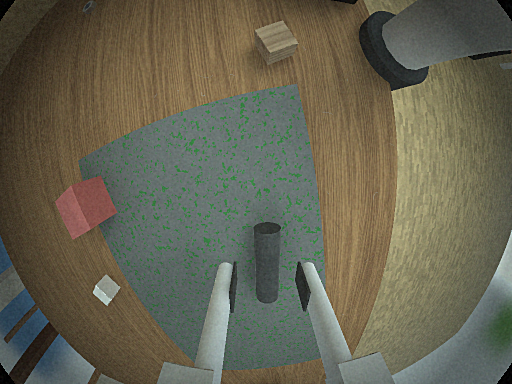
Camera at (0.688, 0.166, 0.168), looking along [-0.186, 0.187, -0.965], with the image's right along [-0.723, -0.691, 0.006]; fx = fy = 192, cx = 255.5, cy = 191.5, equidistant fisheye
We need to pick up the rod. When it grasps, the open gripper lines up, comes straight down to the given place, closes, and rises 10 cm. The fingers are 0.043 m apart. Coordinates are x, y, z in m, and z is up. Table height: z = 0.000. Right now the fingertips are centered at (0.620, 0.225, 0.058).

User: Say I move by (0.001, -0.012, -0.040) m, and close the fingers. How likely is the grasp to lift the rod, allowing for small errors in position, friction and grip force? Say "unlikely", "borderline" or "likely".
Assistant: borderline

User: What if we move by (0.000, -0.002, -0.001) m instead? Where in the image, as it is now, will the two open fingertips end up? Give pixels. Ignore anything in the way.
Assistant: (238, 269) and (297, 269)

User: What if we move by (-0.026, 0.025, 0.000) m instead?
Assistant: (240, 303) and (292, 302)

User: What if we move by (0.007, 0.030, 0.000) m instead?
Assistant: (205, 286) and (260, 288)

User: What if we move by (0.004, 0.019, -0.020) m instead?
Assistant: (220, 265) and (271, 266)

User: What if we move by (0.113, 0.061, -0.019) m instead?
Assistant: (106, 212) and (141, 215)
